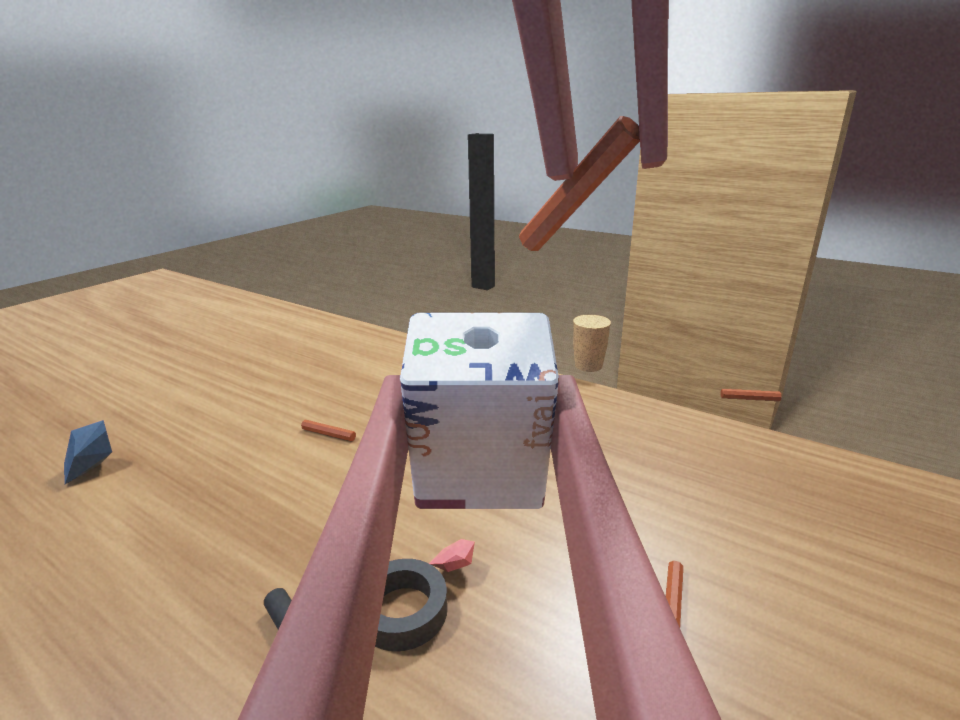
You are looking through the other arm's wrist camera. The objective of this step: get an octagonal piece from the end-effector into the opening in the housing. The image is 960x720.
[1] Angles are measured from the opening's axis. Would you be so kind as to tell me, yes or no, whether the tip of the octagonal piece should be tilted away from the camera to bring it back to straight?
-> No
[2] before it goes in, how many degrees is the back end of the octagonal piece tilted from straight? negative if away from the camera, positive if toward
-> +17°
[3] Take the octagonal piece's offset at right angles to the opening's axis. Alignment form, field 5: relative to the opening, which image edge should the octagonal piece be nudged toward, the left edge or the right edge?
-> Left edge
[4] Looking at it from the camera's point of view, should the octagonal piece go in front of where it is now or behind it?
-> front
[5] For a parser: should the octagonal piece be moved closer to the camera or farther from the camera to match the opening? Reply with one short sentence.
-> It should be moved closer to the camera.
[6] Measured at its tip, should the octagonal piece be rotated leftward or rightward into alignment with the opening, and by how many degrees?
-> Rightward, 30°
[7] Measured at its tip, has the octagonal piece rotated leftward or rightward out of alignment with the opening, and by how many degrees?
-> Leftward, 30°
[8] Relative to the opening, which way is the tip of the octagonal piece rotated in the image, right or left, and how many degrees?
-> Left, 30 degrees
